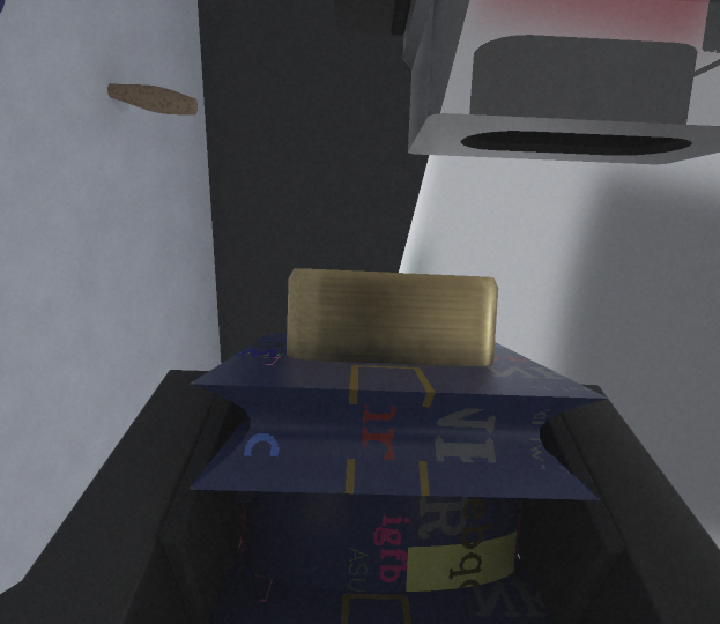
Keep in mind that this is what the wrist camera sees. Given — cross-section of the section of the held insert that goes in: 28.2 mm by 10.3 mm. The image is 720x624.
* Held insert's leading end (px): [394, 272]
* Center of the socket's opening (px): [571, 144]
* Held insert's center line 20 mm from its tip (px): [387, 417]
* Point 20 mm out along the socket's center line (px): [556, 285]
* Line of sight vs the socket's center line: 80°
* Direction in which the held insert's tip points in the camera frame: [0.04, -1.00, -0.08]
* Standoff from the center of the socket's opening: 18.5 mm
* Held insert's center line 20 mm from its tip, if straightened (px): [387, 412]
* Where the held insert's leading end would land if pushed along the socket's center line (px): [400, 128]

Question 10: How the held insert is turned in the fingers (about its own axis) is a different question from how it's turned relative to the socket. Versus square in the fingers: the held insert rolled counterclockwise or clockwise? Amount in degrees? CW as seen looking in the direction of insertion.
0°

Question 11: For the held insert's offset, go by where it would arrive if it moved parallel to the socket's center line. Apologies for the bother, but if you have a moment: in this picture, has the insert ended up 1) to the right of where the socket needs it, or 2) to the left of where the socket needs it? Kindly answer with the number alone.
2

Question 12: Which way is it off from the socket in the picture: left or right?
Left

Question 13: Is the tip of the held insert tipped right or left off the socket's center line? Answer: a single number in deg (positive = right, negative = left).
-1

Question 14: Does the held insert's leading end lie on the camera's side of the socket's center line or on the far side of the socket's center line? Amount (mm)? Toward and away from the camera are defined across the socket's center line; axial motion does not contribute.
11.4 mm to the camera's side

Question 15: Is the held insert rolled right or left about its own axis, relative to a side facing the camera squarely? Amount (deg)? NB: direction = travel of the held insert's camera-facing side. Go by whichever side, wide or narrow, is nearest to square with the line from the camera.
4° right

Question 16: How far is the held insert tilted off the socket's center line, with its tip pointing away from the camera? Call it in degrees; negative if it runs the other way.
+6
